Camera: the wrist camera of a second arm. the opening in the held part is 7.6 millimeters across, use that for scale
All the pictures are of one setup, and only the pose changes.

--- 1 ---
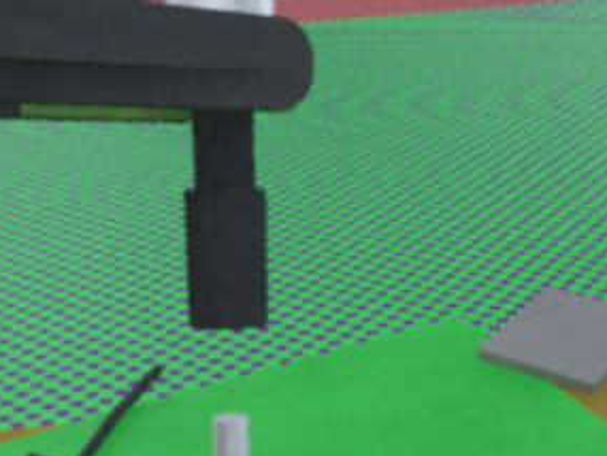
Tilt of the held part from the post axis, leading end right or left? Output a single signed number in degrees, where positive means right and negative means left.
0.0
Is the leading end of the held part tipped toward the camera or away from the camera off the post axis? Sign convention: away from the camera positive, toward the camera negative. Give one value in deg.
0.0
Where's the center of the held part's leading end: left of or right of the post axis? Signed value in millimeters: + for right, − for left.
0.0
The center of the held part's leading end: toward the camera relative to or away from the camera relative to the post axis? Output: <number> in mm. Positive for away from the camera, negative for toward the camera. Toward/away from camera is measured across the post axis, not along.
0.0
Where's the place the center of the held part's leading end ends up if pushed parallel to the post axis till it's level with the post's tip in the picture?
(231, 418)
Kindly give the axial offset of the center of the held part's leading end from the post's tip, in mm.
17.7 mm

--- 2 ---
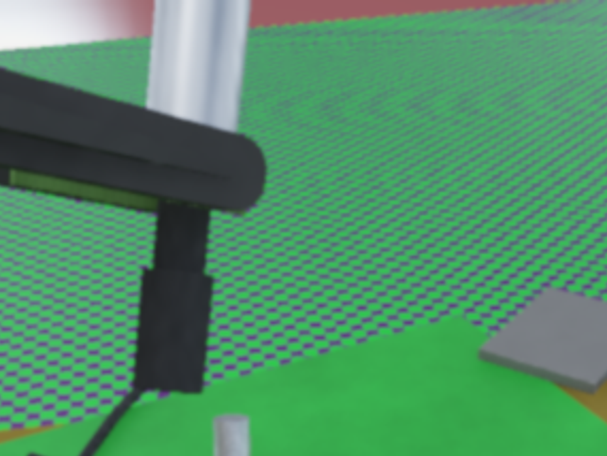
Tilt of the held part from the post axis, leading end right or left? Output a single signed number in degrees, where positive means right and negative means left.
-7.8
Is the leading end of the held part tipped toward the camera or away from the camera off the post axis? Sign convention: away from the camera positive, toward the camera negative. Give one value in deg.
-6.5
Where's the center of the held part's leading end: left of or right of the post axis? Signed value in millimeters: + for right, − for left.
-12.6
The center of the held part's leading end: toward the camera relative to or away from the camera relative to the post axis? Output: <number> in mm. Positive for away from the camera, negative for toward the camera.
18.9
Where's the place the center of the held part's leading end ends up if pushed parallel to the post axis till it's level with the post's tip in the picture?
(168, 401)
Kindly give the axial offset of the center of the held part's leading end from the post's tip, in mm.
2.5 mm

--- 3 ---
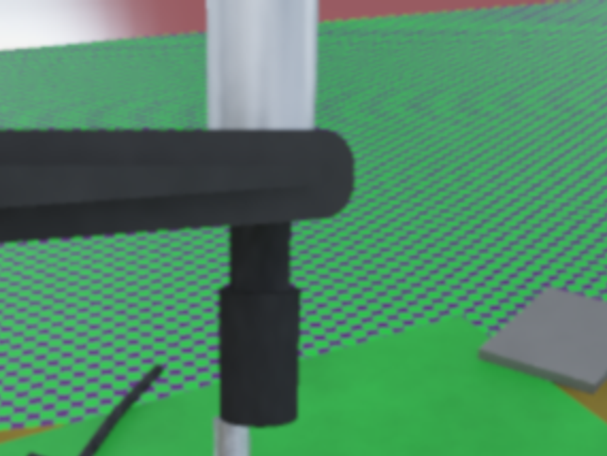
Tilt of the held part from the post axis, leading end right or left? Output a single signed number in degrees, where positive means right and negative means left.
-1.6
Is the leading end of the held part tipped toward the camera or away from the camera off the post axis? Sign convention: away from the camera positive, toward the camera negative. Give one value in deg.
2.0
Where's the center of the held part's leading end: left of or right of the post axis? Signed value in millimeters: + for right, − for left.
5.2
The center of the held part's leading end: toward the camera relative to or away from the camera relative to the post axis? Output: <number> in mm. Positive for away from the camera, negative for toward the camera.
-2.7
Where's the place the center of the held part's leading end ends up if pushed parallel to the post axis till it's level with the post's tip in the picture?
(258, 420)
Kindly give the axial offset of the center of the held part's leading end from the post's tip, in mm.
0.5 mm

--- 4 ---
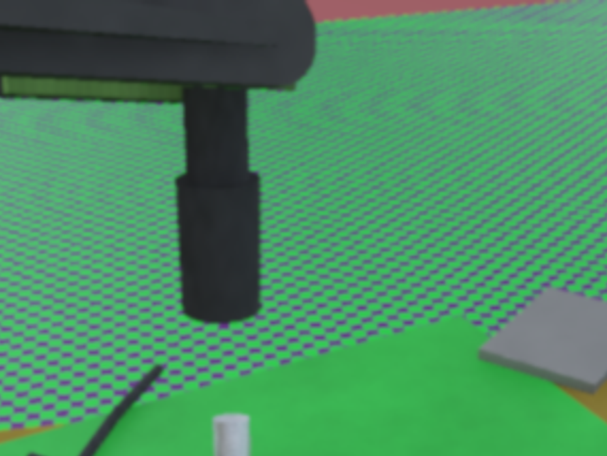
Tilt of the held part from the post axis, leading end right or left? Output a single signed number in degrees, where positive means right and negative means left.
0.0
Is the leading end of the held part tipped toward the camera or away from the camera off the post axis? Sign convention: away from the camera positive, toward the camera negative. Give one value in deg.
14.1
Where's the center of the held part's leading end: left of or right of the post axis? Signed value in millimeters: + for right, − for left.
-1.2
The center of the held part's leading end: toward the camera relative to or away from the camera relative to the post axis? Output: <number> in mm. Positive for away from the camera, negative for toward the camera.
1.6
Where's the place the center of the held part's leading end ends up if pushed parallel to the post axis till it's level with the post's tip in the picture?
(224, 416)
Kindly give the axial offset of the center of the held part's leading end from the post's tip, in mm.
20.4 mm

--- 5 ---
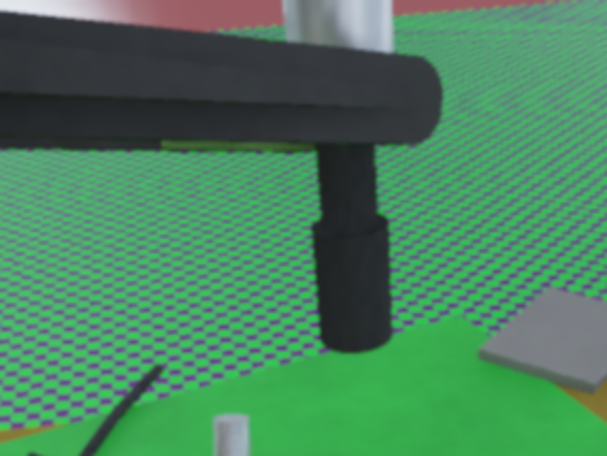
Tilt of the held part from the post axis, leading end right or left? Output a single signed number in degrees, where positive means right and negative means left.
4.6
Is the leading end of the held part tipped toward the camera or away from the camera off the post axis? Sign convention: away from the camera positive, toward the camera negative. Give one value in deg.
17.5
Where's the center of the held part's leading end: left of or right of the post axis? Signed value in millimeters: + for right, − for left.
25.1
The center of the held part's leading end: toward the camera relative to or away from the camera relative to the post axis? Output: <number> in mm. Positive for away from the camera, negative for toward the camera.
20.7
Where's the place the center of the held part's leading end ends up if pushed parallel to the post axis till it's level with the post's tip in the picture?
(355, 395)
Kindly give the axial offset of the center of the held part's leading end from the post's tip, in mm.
12.1 mm

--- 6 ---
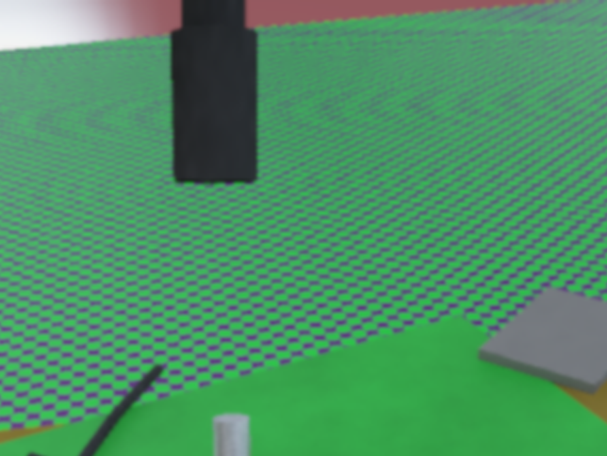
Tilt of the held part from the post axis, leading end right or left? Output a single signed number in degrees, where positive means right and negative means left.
-1.2
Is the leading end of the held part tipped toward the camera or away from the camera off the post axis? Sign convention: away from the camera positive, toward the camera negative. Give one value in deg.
-1.2
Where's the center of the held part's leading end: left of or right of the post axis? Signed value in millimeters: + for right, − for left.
-1.7
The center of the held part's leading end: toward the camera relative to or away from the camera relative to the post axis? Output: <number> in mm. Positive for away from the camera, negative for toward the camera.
-1.4
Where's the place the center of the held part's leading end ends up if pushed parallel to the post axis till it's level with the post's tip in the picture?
(222, 420)
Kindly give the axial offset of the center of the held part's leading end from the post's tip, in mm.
43.1 mm

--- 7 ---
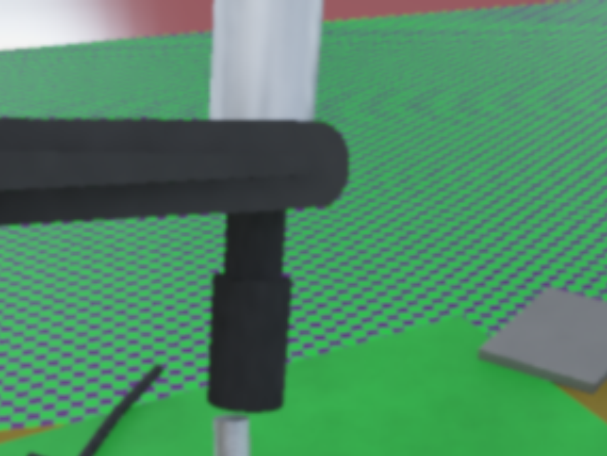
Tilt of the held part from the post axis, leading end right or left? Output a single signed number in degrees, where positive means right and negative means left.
-4.6
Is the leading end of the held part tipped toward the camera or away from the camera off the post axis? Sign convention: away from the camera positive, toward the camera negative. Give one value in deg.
2.1
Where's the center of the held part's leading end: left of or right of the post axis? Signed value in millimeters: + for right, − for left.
2.8
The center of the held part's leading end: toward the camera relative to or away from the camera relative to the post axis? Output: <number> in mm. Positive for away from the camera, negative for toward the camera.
2.0
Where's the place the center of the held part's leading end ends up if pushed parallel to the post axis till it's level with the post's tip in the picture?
(245, 415)
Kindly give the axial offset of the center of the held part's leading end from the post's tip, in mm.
2.3 mm
